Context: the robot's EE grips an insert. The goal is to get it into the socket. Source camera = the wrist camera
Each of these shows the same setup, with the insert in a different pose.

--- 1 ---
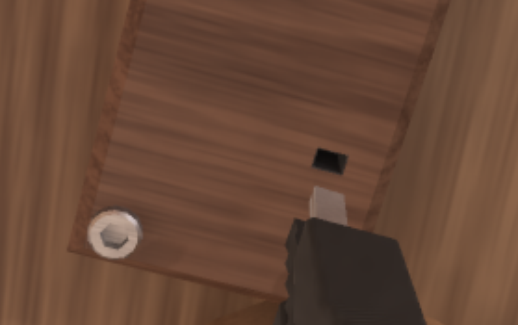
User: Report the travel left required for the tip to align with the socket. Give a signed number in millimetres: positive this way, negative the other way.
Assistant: -1
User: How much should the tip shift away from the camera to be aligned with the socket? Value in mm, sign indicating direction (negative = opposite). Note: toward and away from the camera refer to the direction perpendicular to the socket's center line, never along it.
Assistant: 0
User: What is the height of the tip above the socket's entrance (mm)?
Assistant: 13 mm

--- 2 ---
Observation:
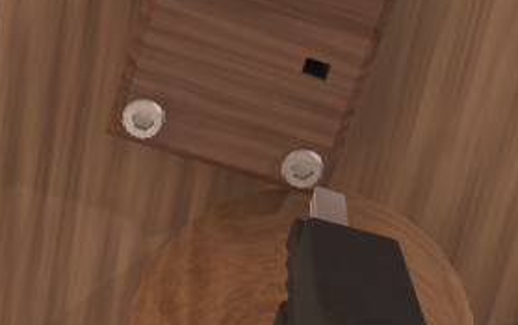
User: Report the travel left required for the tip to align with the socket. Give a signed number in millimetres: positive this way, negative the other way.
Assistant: 0
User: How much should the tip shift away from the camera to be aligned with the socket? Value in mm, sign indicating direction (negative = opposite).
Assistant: 0
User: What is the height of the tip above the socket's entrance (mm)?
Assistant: 58 mm

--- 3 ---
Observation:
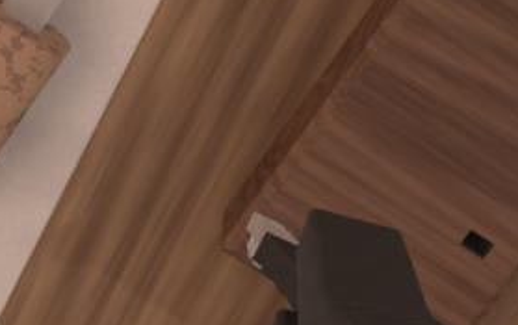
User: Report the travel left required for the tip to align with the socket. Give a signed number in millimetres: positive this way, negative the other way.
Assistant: -27
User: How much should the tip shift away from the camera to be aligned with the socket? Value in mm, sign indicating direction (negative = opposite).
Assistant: +19
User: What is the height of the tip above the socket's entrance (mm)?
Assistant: 27 mm

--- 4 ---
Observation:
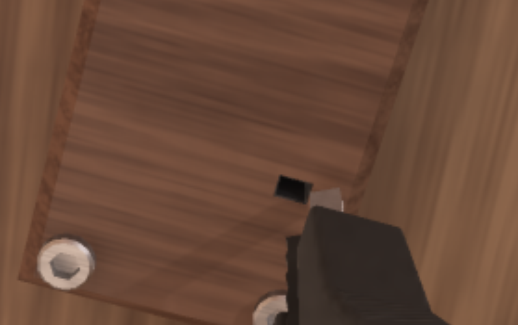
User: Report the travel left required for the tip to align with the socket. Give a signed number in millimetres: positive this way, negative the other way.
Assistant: +4
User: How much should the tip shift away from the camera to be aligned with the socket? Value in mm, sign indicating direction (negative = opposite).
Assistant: 0
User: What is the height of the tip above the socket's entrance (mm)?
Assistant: 3 mm

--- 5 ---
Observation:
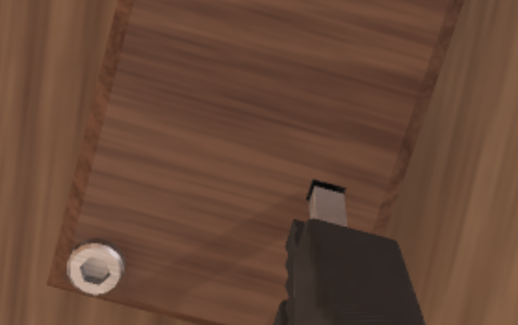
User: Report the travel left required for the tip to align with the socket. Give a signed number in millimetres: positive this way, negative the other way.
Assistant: 0
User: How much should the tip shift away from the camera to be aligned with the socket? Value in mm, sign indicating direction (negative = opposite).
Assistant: 0
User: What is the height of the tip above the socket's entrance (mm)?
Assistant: 1 mm

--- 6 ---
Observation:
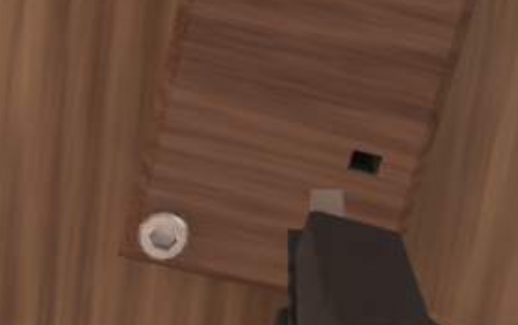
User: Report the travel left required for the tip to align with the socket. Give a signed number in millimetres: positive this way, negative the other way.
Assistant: -6
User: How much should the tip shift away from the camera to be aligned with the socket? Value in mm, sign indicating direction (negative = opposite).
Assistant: +3
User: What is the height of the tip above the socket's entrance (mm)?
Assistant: 22 mm

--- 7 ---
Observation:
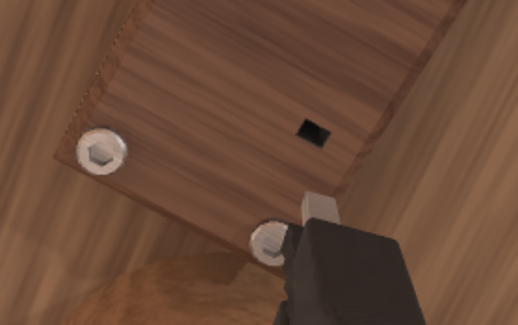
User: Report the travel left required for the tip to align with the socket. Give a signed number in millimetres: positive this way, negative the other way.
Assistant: 0
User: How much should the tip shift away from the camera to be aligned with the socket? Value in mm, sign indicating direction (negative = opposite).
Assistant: 0
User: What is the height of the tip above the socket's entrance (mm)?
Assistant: 26 mm

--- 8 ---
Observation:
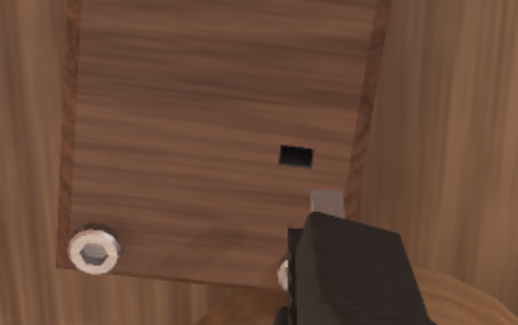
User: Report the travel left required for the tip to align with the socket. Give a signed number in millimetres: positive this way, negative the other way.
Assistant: +4
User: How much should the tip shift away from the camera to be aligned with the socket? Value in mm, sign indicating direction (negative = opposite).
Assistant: -1
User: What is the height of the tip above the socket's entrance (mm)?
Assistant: 9 mm
